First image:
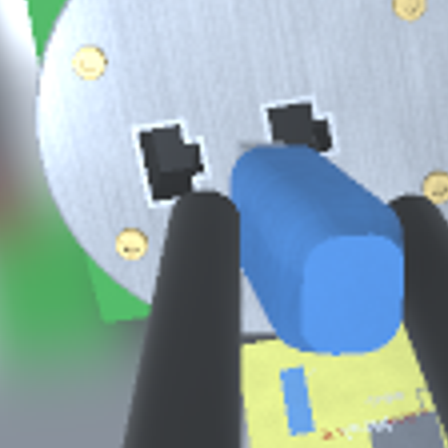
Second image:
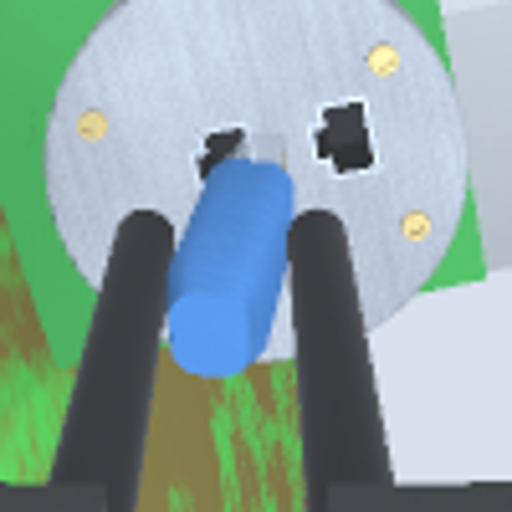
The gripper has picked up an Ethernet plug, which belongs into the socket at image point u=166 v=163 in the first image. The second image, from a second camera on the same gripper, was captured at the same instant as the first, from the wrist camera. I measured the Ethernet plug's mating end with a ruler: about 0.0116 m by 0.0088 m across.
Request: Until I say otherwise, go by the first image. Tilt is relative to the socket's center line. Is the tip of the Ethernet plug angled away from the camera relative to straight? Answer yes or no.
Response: yes
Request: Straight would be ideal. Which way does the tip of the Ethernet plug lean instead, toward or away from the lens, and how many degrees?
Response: Away from the lens, 7°
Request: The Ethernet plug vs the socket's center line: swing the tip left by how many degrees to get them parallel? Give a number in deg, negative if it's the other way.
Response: -8
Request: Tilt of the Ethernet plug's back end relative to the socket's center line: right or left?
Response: Right
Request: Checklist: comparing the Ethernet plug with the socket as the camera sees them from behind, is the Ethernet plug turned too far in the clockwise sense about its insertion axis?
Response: Yes
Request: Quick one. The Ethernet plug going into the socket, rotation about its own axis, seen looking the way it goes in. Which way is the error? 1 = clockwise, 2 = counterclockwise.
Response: 1
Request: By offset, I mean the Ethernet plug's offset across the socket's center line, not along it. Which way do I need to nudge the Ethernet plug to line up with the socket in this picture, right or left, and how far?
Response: Left, 14 mm
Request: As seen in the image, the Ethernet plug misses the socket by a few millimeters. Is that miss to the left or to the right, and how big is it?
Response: To the right, 14 mm
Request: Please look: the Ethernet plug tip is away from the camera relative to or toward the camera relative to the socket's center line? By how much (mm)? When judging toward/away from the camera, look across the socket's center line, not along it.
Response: 2 mm toward
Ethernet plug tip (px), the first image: [258, 180]
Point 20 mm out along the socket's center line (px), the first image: [154, 208]
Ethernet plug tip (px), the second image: [265, 165]
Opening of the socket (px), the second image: [348, 138]
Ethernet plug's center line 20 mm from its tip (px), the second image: [245, 224]
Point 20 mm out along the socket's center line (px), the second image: [359, 178]
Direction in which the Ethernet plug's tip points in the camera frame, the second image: [0.15, -0.49, 0.86]
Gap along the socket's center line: 10 mm
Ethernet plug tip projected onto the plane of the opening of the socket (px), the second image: [264, 145]
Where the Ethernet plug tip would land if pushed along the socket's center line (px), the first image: [257, 159]
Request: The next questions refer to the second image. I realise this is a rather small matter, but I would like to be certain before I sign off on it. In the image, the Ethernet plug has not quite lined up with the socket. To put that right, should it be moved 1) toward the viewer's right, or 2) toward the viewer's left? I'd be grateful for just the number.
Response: 1
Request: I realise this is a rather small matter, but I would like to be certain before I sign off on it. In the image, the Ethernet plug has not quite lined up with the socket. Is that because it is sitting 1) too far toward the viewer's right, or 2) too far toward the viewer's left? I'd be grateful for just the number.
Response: 2
